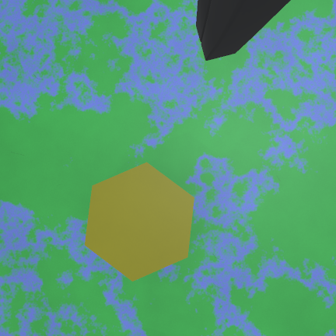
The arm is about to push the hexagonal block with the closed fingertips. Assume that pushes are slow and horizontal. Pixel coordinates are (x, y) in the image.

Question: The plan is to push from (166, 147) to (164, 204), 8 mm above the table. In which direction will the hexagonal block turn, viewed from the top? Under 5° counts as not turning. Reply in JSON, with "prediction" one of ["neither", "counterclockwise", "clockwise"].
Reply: {"prediction": "clockwise"}

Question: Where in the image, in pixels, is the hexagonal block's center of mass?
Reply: (140, 219)

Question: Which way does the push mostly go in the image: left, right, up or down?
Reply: down
